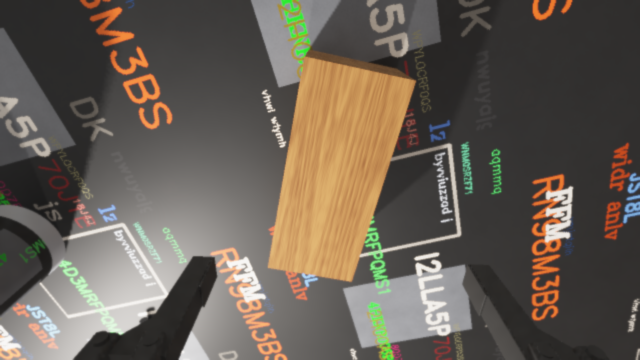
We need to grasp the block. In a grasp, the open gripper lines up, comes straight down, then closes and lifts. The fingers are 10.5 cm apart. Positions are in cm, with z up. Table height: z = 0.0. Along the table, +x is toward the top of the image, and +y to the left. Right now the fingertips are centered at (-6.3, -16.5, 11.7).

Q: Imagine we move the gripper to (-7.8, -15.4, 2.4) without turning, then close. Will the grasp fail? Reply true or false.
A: false

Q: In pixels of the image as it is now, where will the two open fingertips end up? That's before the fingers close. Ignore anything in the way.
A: (243, 195) and (393, 199)

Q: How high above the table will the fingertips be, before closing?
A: 2.4 cm
